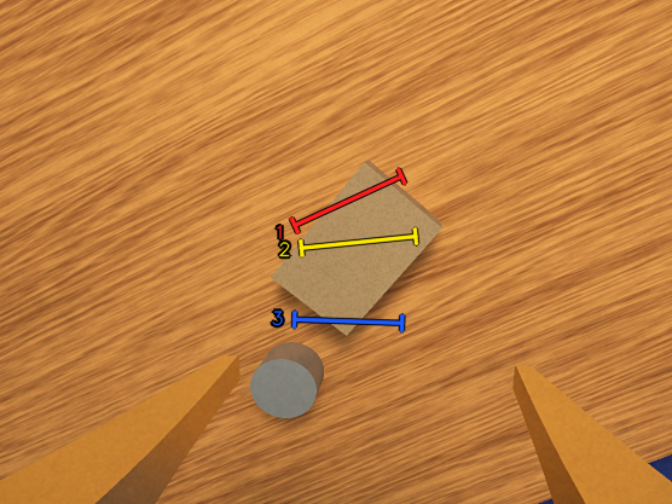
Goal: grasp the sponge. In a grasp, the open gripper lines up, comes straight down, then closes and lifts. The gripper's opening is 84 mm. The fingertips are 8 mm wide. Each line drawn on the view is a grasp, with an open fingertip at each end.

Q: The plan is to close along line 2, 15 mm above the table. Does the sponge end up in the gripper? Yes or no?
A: No
